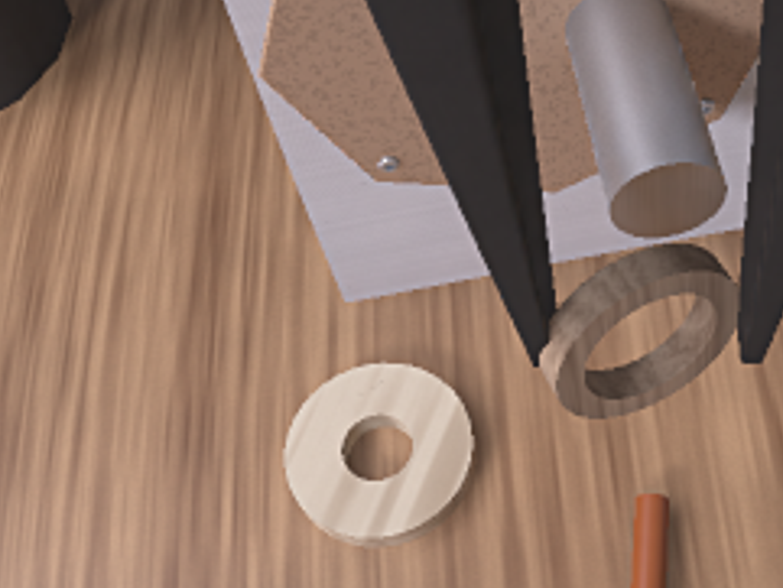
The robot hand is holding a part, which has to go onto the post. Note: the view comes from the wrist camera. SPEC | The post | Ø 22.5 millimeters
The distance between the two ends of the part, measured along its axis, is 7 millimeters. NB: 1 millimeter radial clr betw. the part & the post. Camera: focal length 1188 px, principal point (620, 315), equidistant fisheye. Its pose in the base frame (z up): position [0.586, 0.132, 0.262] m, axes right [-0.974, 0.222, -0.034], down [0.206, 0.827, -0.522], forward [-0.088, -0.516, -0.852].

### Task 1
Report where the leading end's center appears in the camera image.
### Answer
(632, 319)

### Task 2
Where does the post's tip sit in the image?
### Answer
(668, 202)

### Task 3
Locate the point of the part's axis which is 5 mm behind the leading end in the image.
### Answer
(646, 340)

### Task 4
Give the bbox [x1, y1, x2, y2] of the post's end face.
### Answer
[609, 163, 727, 238]

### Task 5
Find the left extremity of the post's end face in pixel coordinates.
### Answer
(610, 217)

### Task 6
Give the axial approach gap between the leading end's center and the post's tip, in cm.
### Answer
2.86 cm

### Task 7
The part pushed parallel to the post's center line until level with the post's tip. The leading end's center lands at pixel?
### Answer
(599, 185)

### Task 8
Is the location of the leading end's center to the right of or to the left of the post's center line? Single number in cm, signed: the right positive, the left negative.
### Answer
-1.14

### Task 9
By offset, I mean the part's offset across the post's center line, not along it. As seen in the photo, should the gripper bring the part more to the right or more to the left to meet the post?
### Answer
It should bring it more to the right.

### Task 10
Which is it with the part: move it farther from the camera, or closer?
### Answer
Move it farther from the camera, 10.4 mm.

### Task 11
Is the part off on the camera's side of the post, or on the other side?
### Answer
the camera's side

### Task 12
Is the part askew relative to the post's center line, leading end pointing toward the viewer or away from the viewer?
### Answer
Away

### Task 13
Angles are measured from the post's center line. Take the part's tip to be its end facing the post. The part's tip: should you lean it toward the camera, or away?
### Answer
toward

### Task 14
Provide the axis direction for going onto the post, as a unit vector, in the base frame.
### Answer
[-0.02, -1.00, 0.00]

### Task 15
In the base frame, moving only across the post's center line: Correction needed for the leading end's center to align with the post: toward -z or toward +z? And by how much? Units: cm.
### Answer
-z, 0.88 cm

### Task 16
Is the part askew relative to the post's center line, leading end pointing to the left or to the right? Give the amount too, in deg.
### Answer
Left, 17°

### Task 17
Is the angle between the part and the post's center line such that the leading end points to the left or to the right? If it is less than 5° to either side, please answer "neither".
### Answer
Left

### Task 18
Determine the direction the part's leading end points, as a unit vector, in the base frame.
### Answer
[0.26, -0.96, -0.08]

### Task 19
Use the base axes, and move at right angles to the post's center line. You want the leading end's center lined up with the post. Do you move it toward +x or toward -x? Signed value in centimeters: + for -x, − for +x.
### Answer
+1.27

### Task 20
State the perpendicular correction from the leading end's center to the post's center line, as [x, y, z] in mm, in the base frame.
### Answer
[-12.7, 0.3, -8.8]
